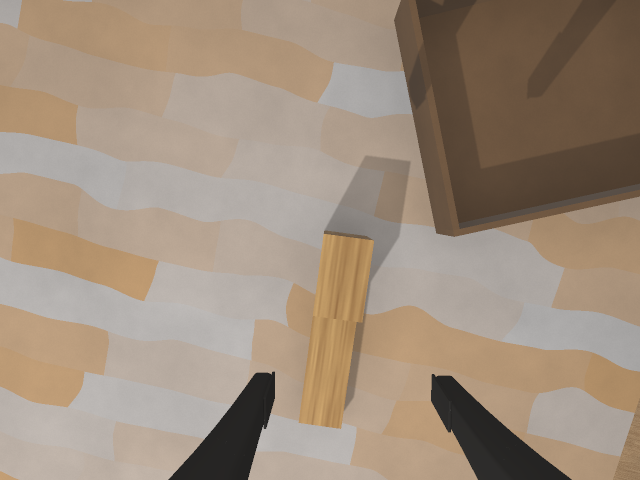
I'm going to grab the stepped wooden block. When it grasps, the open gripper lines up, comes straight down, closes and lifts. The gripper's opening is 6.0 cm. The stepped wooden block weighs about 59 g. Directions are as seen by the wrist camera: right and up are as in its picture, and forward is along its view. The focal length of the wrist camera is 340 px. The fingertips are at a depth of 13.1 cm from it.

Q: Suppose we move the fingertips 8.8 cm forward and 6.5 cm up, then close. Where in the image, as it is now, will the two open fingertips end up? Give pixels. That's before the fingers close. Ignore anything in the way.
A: [292, 226] and [385, 227]

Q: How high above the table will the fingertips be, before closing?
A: 2.2 cm

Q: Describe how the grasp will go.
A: It slips out as the fingers close.

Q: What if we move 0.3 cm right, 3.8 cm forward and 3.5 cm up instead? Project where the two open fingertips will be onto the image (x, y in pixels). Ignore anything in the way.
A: [290, 282] and [411, 283]

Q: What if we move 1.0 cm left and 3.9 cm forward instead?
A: [265, 351] and [385, 353]

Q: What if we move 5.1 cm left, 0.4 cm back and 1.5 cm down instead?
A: [138, 428] and [297, 431]
